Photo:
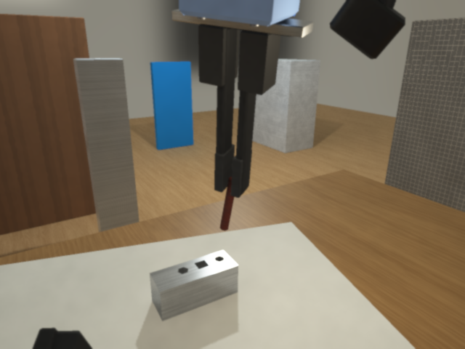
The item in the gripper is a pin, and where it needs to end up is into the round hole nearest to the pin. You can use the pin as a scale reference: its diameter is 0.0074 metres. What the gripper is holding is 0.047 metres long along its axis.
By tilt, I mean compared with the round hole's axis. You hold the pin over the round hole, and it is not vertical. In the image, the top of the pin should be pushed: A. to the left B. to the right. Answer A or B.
A
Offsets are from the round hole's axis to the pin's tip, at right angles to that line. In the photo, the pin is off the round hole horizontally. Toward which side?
The right side
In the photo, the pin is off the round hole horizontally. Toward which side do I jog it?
The left side
